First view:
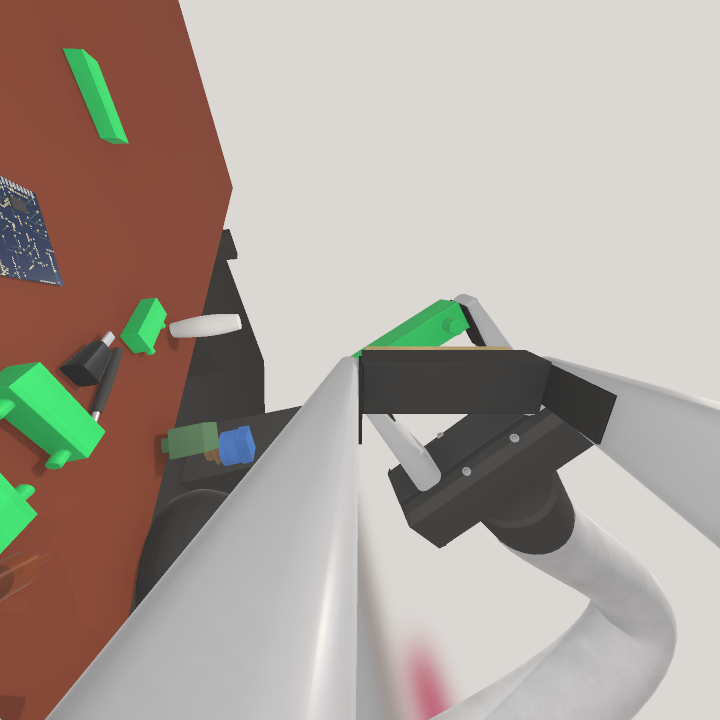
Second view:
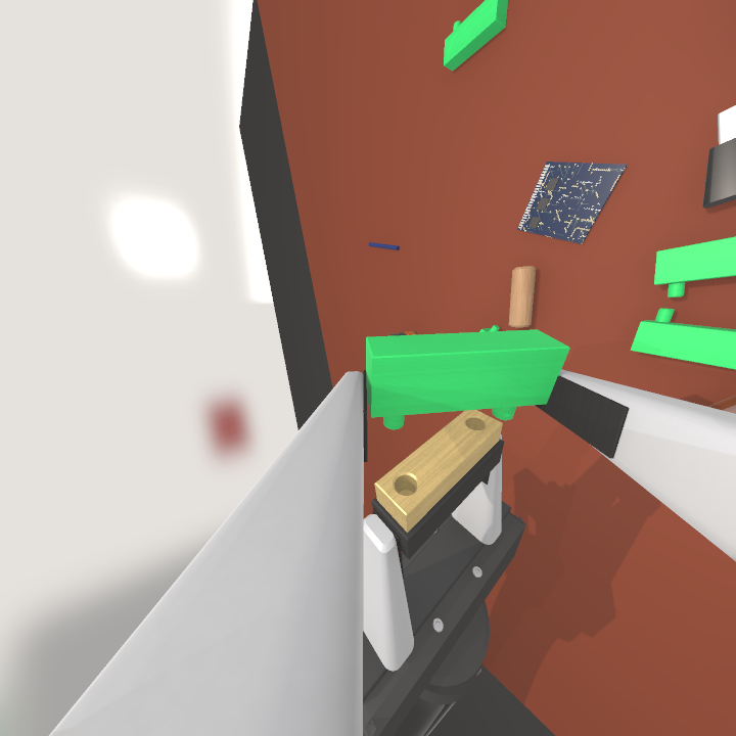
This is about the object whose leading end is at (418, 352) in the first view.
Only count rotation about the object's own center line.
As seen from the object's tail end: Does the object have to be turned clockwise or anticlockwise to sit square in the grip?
Clockwise
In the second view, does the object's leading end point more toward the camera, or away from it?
Away
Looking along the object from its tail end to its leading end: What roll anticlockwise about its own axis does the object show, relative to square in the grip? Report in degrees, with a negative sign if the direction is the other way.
6
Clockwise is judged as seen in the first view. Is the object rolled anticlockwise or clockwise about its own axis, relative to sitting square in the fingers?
Clockwise
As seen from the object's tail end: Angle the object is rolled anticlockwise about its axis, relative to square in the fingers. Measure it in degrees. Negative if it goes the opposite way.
6
